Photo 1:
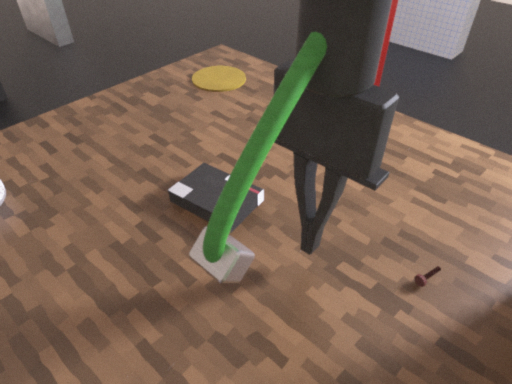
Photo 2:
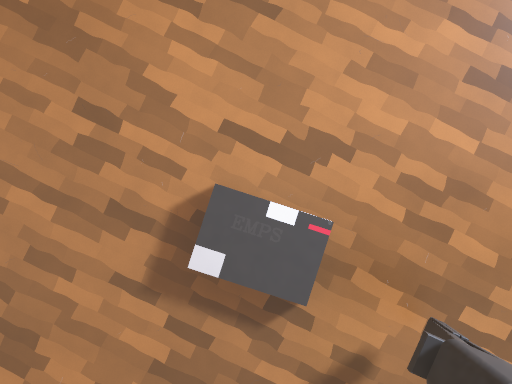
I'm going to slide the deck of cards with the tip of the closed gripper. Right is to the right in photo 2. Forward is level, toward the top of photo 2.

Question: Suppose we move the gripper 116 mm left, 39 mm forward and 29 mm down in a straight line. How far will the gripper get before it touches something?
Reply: About 83 mm
